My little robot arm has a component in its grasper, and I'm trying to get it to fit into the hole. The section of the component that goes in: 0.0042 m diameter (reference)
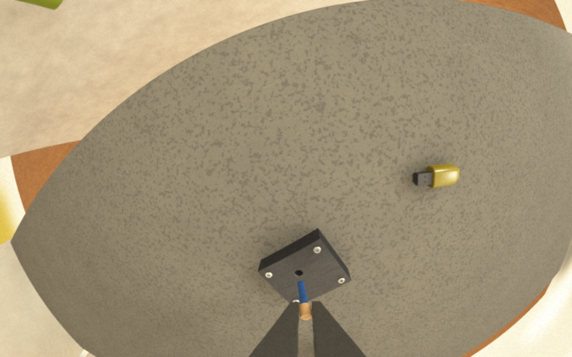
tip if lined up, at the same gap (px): (298, 283)
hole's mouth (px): (298, 273)

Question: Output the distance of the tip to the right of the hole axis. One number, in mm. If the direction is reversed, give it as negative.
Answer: 1.2

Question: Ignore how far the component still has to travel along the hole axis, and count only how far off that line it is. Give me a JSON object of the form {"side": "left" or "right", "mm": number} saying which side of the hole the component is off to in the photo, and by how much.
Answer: {"side": "right", "mm": 1.2}
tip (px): (300, 283)
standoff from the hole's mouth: 10.1 mm
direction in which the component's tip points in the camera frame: [-0.05, -0.25, 0.97]
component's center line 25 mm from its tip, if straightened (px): (300, 313)
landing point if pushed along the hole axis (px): (300, 273)
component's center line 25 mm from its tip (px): (305, 313)

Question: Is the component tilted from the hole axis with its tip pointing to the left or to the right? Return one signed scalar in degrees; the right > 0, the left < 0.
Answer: -6
